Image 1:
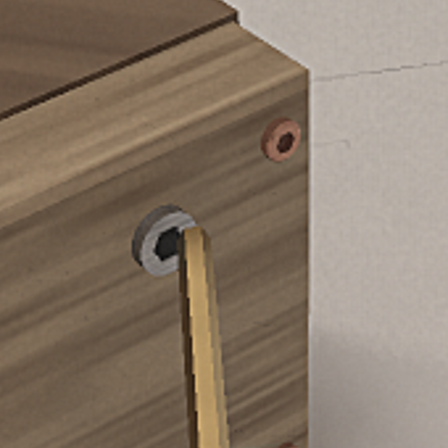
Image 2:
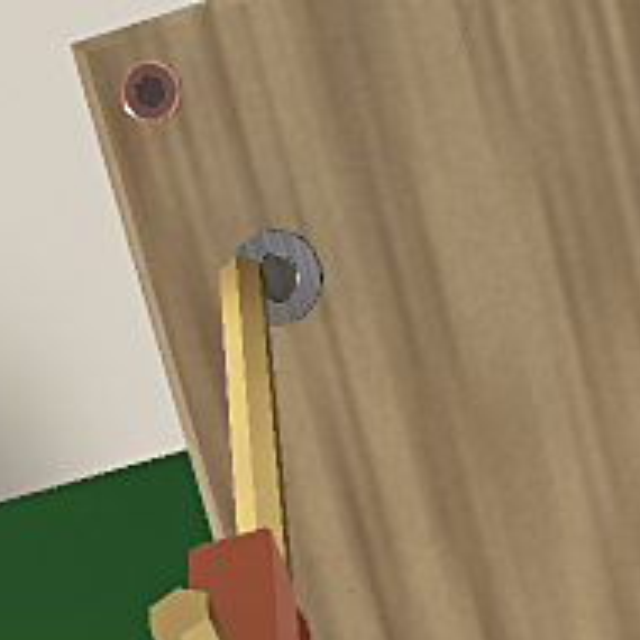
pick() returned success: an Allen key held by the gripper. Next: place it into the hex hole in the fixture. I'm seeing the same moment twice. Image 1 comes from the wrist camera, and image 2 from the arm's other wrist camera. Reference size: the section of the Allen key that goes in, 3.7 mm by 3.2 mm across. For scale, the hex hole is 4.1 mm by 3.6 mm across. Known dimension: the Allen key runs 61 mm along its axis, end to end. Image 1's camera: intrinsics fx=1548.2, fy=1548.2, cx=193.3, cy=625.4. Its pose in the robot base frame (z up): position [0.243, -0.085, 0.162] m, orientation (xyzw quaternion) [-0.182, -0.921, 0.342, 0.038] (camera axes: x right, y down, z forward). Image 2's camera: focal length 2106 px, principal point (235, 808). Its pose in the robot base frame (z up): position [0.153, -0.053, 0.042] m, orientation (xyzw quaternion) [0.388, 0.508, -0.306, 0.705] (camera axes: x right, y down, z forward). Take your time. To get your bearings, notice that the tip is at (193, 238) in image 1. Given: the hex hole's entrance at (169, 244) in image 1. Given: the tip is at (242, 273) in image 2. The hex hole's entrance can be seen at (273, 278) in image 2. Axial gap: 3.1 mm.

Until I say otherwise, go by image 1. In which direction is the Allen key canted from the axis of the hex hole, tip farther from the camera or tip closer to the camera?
farther

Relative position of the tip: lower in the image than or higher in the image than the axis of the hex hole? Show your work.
Tip at (193, 238), hex hole at (169, 244)
Gap along the axis ≈ 3.1 mm
Pushed straight in, it lands at (176, 225)
Its miss has a component of 19.5 px up in the image
Scale that way ≈ 9.34 px/mm
Offset = 19.5 / 9.34 = 2.1 mm
So: higher

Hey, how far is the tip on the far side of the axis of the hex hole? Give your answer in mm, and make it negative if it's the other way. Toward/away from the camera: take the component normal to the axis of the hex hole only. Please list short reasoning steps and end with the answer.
Tip at (193, 238), hex hole at (169, 244)
Gap along the axis ≈ 3.1 mm
Pushed straight in, it lands at (176, 225)
Its miss has a component of 5.5 px closer to the camera
Scale that way ≈ 6.34 px/mm
Offset = 5.5 / 6.34 = 0.9 mm
So: -0.9

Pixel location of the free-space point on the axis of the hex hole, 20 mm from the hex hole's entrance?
(282, 334)

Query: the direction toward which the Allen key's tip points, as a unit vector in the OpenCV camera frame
[-0.04, -0.75, 0.66]

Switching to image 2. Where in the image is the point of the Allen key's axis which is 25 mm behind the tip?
(258, 479)

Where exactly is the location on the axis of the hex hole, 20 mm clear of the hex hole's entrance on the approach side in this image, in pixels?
(247, 290)

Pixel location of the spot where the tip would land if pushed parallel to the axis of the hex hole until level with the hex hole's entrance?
(246, 271)
